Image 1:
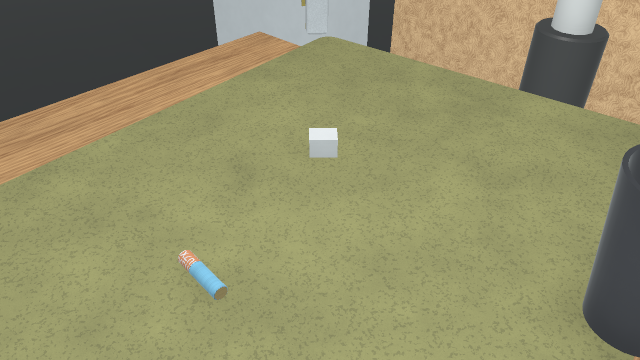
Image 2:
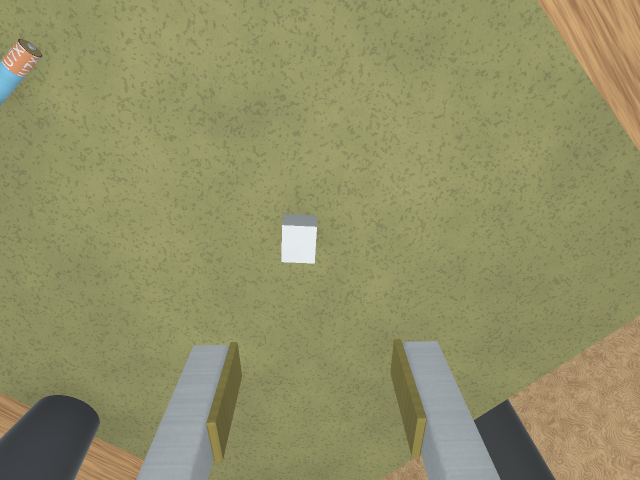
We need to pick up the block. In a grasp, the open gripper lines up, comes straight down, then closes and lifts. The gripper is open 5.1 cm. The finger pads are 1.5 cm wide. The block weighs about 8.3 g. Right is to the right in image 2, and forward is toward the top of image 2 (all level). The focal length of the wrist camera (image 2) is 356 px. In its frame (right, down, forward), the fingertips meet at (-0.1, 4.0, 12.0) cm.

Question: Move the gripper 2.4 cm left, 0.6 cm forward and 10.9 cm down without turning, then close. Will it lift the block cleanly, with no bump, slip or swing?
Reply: No.

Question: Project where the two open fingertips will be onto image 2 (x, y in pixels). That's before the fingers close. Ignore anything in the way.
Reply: (232, 218) and (316, 217)
